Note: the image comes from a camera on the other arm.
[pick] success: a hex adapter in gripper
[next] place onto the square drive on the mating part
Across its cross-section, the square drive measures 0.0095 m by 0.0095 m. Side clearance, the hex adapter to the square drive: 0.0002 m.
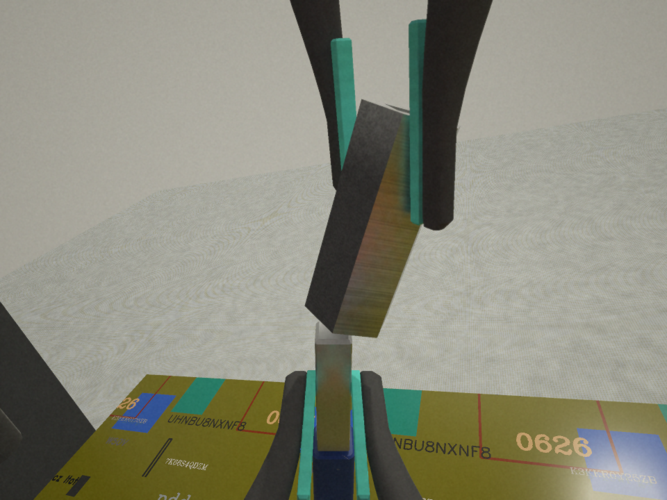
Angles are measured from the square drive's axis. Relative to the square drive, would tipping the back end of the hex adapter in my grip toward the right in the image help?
No
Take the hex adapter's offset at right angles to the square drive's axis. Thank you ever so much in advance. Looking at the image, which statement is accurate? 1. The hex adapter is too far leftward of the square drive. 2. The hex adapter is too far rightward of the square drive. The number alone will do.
2
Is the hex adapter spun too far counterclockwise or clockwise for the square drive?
Counterclockwise
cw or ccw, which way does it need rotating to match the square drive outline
cw
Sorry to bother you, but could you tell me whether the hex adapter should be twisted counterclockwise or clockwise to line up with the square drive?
Clockwise
